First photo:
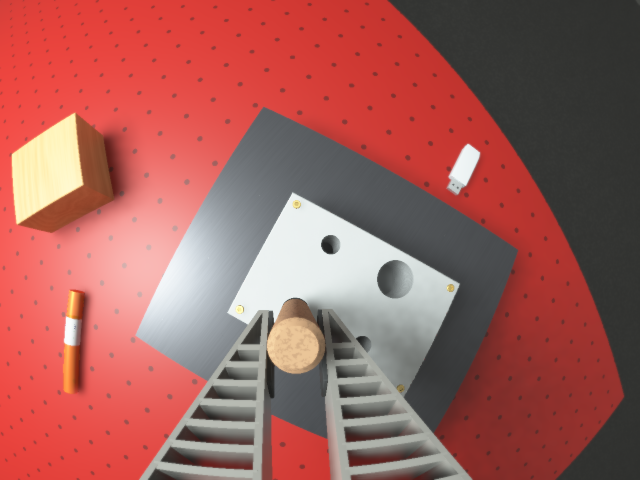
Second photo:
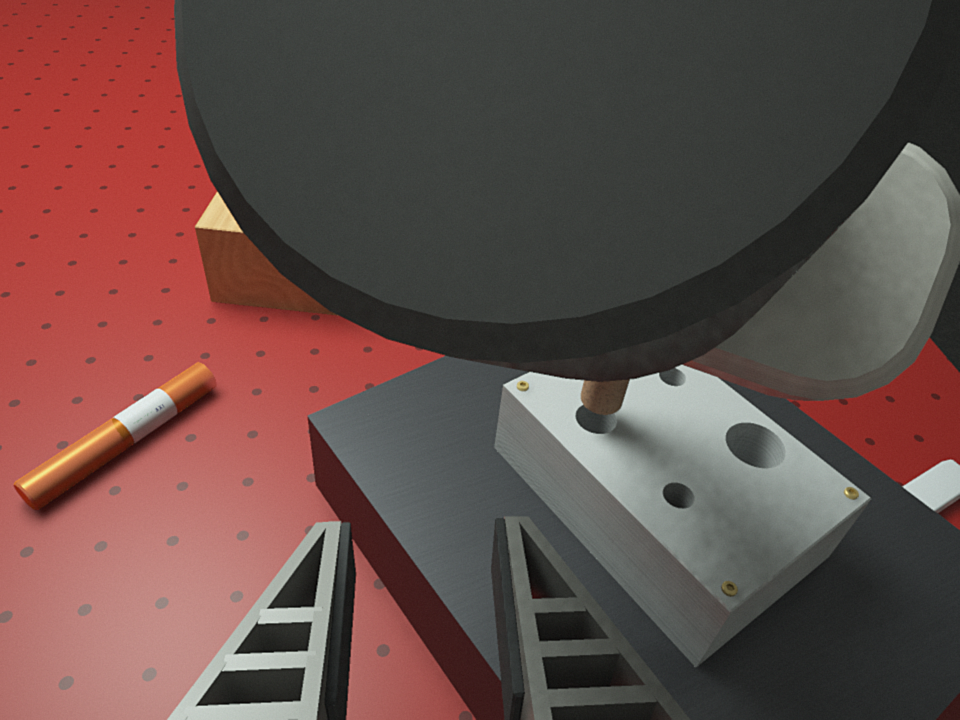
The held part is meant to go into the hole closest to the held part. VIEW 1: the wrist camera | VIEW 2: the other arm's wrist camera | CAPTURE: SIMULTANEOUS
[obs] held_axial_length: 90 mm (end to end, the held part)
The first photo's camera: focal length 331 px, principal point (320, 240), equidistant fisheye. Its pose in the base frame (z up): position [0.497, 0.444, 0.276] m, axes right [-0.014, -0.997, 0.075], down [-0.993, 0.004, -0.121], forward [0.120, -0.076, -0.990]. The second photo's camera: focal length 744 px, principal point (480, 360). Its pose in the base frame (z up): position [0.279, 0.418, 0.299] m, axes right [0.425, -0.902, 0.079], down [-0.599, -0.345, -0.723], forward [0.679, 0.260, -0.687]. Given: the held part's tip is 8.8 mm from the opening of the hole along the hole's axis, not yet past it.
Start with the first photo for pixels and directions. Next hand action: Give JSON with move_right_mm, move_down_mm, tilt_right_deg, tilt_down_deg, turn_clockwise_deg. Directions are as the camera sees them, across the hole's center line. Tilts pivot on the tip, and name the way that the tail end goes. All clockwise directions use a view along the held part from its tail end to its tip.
{"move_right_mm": 0.0, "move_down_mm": 0.0, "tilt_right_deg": 0, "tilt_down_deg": 0, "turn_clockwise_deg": 0}
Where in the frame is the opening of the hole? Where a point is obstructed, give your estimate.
(295, 311)
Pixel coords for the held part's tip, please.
(295, 313)
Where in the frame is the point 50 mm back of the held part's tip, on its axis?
(295, 326)
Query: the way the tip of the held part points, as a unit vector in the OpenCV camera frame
[-0.08, 0.12, 0.99]
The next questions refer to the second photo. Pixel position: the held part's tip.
(600, 402)
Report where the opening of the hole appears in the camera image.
(596, 418)
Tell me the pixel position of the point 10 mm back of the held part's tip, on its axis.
(605, 384)
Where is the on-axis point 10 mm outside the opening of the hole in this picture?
(601, 400)
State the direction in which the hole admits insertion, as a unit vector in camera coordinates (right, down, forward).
[-0.08, 0.72, 0.69]
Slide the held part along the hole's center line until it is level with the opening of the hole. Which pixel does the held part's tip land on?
(596, 418)
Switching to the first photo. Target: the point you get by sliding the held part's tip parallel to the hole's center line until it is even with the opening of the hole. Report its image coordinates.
(295, 311)
